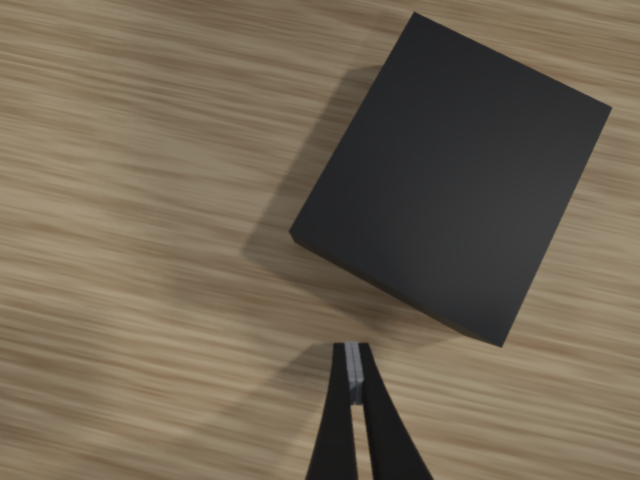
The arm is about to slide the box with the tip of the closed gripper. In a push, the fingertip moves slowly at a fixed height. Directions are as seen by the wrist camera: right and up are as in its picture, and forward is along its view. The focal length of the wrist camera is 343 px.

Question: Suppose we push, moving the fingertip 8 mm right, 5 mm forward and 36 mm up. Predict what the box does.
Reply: It slides, and turns clockwise by about 5° (seen from above).
